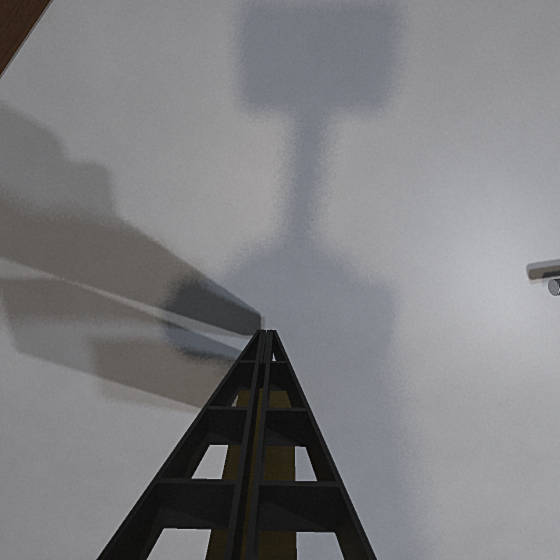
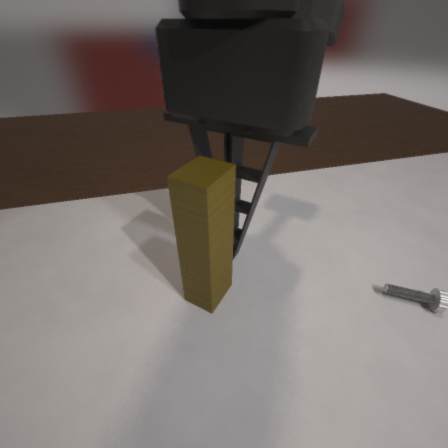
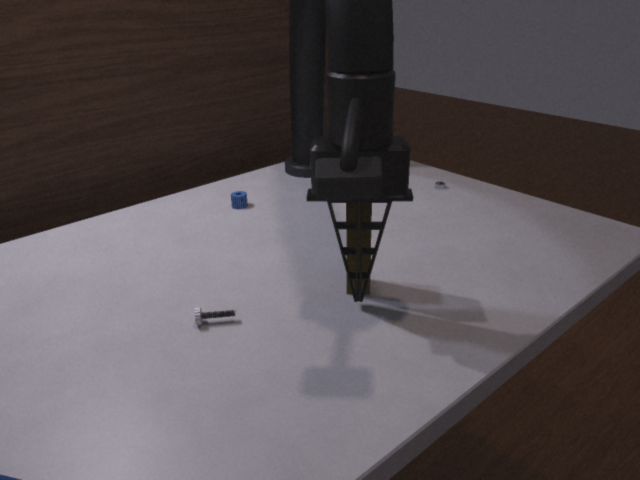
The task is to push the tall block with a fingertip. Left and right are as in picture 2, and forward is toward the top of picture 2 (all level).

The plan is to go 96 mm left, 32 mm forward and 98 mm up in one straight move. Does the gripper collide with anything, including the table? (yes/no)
no
